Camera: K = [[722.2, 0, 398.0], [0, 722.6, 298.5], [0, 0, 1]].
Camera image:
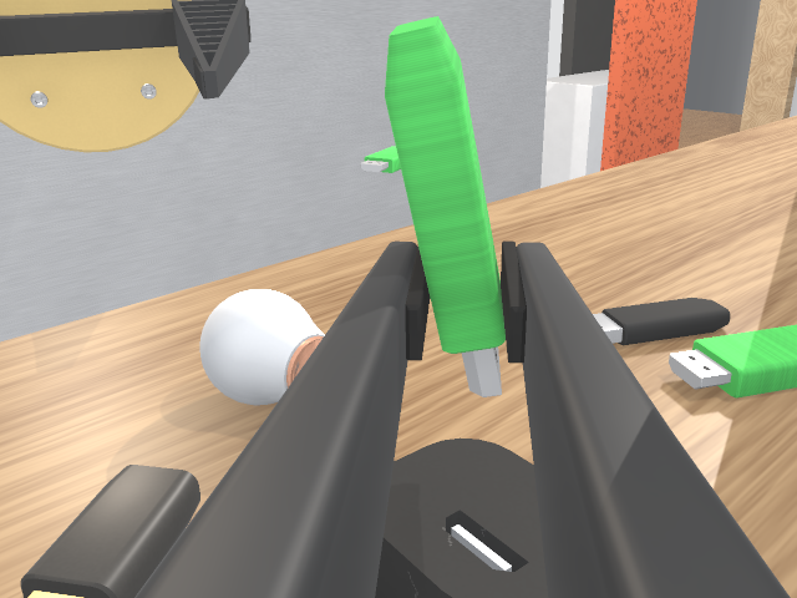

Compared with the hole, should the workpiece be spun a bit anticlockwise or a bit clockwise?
anticlockwise

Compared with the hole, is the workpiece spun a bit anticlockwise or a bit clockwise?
clockwise

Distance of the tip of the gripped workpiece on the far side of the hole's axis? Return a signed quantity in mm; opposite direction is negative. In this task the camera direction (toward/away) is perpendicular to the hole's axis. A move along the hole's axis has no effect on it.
11

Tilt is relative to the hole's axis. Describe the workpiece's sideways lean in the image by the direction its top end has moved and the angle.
Left, 11°

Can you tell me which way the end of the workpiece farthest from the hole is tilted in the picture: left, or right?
Left

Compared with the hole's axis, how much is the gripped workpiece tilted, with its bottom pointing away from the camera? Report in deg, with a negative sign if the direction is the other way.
3

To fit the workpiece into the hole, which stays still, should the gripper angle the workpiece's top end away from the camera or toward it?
Angle the top end 3 degrees away from the camera.

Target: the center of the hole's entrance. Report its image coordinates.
(480, 542)

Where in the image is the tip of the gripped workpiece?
(484, 371)

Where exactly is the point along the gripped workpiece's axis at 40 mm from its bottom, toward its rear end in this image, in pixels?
(430, 99)

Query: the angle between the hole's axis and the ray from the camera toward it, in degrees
49 deg

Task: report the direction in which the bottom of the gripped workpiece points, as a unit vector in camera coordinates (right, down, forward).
[0.22, 0.89, 0.41]

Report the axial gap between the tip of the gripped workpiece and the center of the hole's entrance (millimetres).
22 mm

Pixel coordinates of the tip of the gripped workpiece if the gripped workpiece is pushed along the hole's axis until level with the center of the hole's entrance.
(481, 493)

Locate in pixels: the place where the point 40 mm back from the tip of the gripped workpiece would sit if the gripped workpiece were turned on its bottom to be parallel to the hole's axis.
(492, 90)

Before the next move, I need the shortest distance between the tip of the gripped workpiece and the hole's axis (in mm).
11 mm
